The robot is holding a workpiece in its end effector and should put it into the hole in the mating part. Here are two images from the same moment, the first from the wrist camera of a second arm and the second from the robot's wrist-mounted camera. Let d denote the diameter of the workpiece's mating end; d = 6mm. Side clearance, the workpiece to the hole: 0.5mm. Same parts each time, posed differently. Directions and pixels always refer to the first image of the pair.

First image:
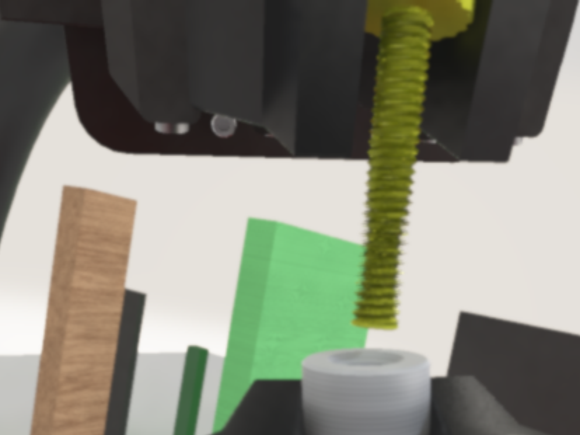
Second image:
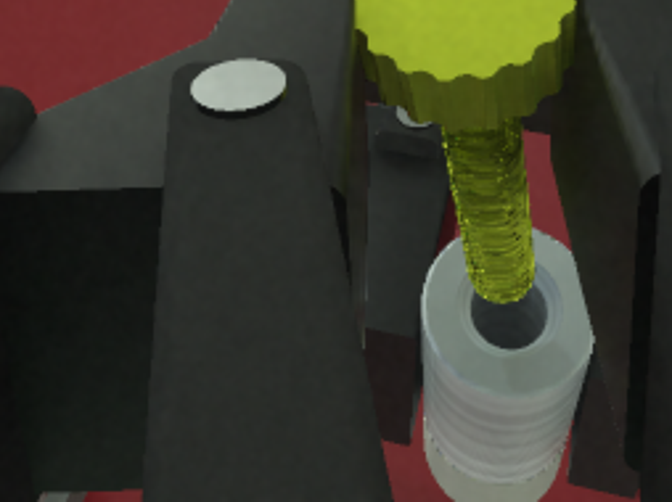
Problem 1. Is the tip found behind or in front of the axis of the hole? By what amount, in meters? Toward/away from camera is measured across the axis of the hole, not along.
0.0010 m in front

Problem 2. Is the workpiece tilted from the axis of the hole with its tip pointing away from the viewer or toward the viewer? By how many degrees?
1° toward

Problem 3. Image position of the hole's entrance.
(365, 358)

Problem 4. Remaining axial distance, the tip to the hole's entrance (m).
0.0041 m

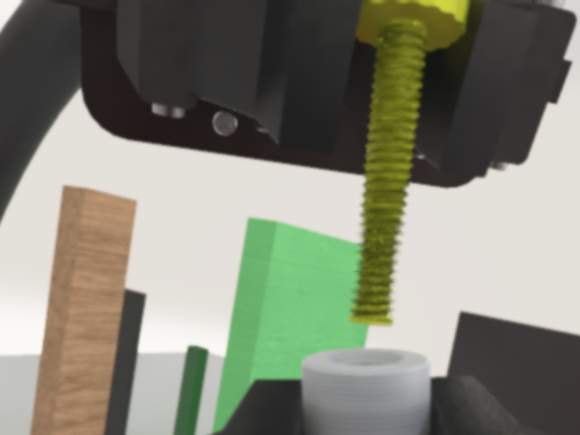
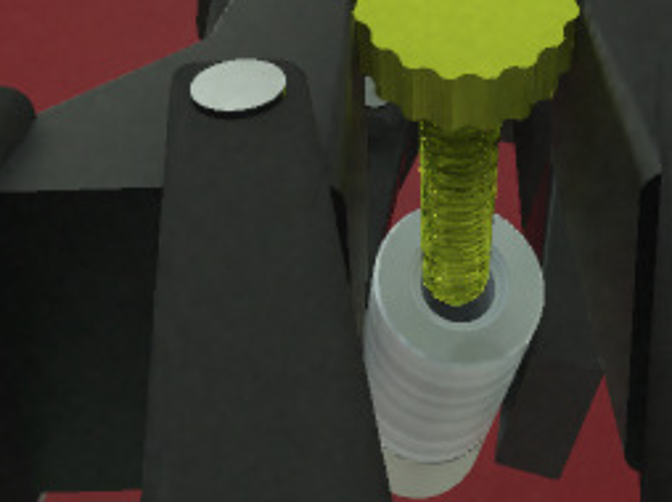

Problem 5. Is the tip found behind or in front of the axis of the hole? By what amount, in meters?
0.0017 m behind

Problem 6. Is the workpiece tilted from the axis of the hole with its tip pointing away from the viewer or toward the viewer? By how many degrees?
2° toward

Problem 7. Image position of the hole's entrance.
(365, 358)

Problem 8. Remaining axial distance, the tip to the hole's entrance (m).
0.0041 m
